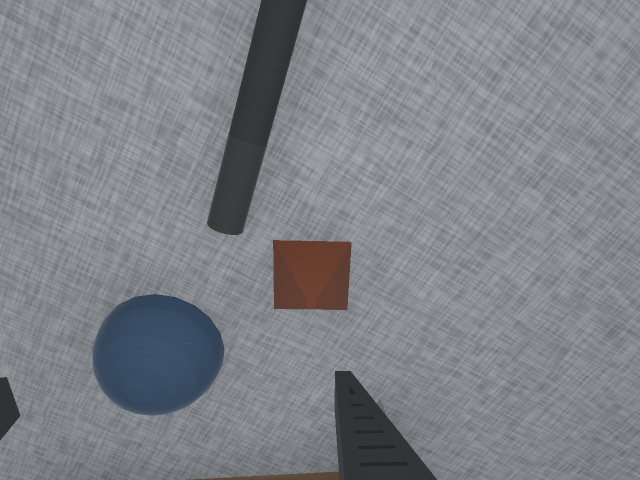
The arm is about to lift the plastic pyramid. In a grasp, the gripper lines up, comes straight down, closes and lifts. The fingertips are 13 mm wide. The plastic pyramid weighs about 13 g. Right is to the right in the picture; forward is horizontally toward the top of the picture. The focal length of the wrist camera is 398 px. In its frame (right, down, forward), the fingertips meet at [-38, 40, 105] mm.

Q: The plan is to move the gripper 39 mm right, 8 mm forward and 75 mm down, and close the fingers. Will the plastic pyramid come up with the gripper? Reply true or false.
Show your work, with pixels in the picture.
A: Open fingertips: [222, 254] and [415, 252]
Their height above the table: 17 mm
Way in: clear.
Between the pads: nothing. They close 4 mm to the side of it.
Answer: false
